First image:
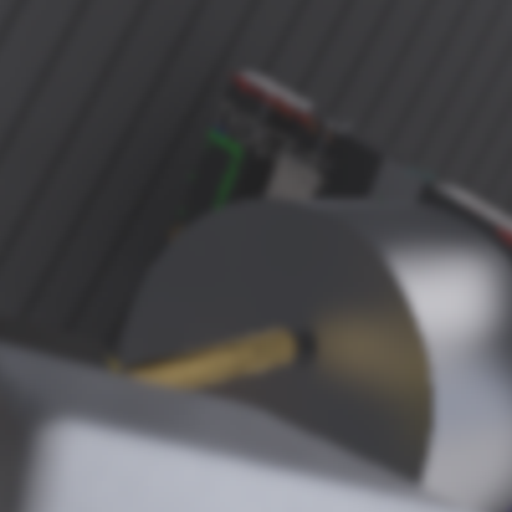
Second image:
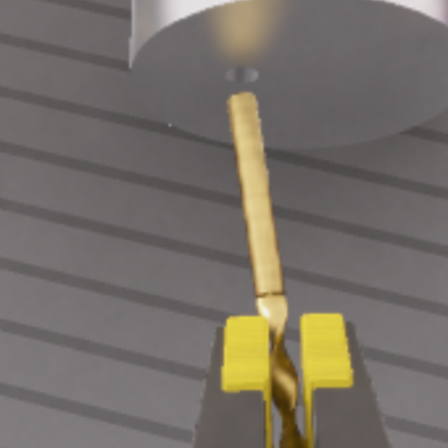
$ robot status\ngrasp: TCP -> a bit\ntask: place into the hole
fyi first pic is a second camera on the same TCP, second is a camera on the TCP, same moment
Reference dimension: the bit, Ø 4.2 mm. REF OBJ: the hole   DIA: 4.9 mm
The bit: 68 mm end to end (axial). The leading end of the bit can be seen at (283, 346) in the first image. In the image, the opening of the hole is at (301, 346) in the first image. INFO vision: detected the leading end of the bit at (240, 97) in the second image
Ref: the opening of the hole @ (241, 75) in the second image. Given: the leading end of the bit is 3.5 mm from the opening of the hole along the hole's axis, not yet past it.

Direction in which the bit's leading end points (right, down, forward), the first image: [0.79, -0.08, 0.60]
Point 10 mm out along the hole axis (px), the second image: (242, 138)
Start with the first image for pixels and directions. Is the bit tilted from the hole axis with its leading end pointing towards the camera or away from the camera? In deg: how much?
Towards, 4°
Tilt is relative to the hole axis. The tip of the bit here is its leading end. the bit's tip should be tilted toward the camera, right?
no
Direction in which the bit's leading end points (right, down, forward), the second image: [-0.13, -0.92, 0.36]
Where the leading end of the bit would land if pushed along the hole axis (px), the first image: (300, 344)
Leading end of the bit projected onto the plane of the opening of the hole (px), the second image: (240, 76)
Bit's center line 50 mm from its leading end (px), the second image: (292, 442)
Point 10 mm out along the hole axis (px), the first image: (250, 351)
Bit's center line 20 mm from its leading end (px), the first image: (167, 375)
